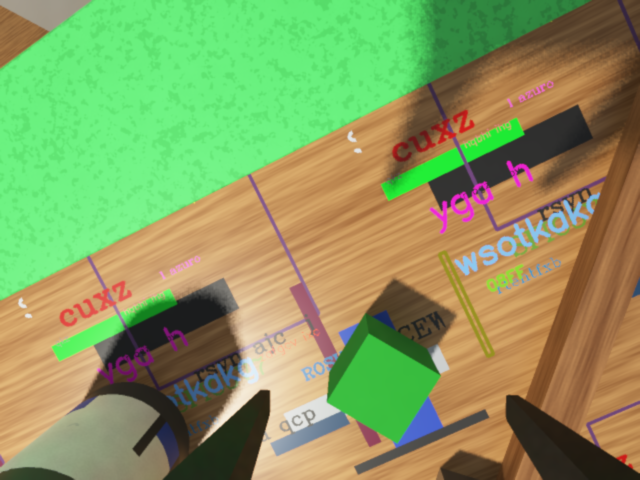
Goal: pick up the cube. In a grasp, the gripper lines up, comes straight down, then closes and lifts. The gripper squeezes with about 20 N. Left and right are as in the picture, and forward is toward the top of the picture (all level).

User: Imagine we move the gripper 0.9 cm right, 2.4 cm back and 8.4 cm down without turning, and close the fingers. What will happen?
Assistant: It's held firmly, and lifts cleanly.
